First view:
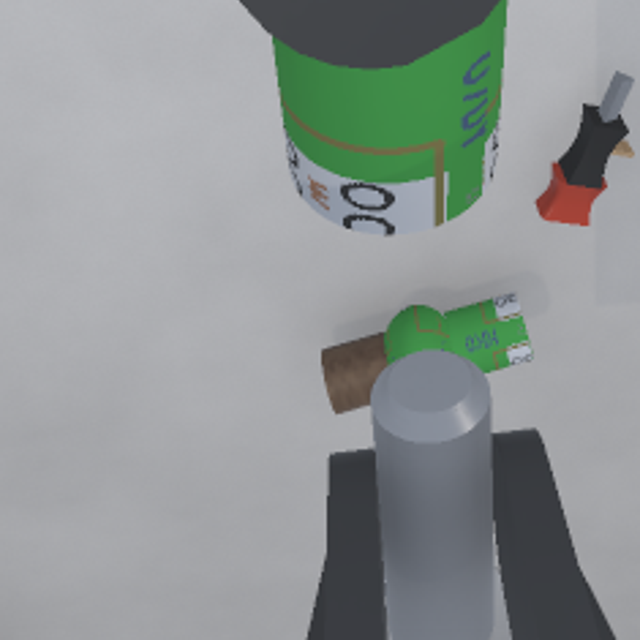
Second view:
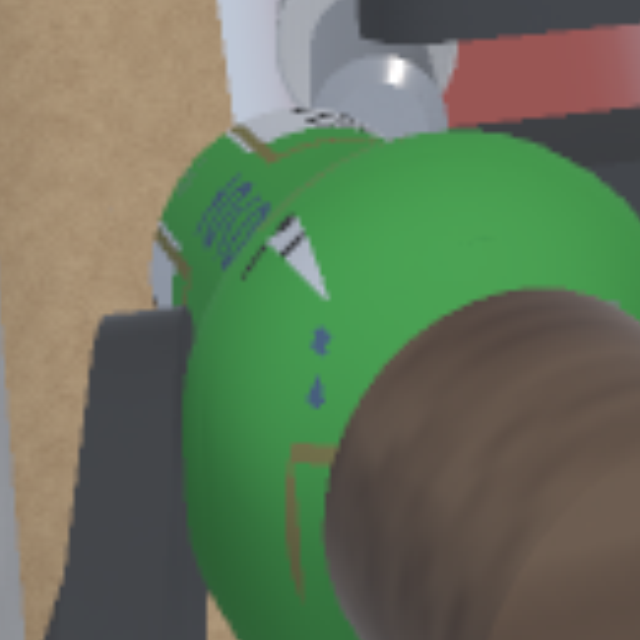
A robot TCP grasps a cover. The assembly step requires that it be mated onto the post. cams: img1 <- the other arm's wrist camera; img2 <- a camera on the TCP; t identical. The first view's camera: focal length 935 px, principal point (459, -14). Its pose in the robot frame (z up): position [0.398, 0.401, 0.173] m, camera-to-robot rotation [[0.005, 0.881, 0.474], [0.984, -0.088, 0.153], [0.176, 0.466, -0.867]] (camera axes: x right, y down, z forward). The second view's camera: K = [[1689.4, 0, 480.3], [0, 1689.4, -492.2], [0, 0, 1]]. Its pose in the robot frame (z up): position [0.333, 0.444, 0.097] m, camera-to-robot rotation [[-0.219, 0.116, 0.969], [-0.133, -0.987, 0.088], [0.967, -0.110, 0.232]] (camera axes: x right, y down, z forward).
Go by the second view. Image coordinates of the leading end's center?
(289, 252)
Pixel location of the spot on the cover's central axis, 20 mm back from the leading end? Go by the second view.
(385, 350)
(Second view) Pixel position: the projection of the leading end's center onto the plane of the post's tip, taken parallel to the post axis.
(293, 166)
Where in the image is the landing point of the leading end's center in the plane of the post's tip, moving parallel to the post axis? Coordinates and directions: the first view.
(404, 329)
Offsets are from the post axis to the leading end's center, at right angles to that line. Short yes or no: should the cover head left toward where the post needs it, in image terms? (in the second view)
No
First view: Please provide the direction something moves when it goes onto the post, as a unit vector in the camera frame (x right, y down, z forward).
[0.03, 0.93, 0.36]
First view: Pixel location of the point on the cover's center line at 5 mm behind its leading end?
(392, 113)
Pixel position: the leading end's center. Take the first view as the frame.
(393, 152)
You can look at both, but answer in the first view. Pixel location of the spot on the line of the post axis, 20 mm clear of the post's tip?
(421, 194)
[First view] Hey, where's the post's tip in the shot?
(430, 379)
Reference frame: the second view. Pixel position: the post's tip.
(379, 132)
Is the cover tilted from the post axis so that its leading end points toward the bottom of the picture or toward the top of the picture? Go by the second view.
down
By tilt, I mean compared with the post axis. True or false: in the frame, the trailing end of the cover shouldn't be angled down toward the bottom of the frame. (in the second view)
False
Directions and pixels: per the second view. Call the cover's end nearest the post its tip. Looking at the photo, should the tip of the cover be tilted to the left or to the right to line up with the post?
To the right.
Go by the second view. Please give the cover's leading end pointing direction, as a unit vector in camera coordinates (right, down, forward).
[-0.37, 0.13, 0.92]
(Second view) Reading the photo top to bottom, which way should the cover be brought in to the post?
Toward the top
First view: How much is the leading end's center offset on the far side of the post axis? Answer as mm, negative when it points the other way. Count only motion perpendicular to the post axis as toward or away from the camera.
6.8
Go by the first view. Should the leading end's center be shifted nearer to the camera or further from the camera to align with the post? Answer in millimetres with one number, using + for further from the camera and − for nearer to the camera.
-6.8
